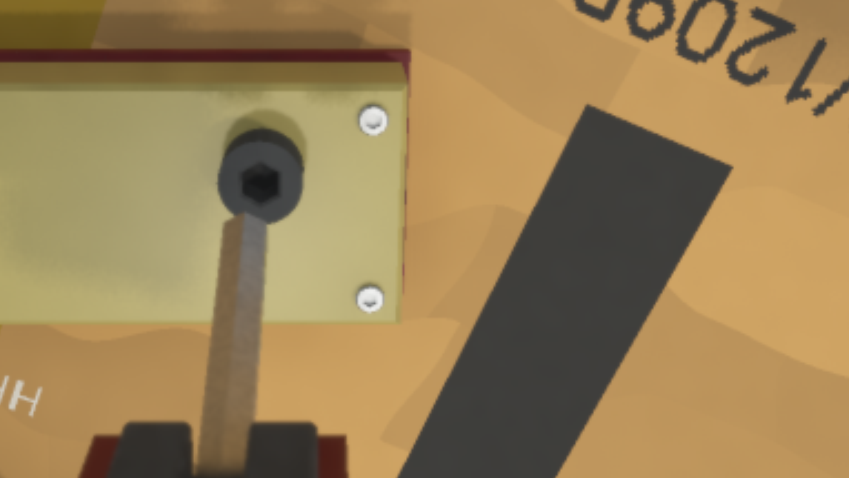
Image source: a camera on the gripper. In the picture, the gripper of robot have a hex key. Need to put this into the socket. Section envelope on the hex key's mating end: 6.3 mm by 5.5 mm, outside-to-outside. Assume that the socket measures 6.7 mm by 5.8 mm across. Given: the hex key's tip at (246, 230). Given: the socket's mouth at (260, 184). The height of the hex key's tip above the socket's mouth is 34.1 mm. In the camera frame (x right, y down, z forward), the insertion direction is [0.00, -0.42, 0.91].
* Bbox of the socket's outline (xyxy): [241, 164, 279, 203]
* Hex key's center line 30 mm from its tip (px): (230, 404)
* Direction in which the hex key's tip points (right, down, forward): [0.01, -0.71, 0.71]
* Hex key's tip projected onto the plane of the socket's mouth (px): (259, 159)
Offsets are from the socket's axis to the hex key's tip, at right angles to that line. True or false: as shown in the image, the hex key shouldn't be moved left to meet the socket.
True
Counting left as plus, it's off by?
0.8 mm
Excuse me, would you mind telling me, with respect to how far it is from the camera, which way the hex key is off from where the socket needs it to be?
Too near the camera
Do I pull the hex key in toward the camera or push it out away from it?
Push it out away from the camera, 3.8 mm.
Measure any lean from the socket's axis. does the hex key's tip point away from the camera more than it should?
no
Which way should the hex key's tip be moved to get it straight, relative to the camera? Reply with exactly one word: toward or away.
away
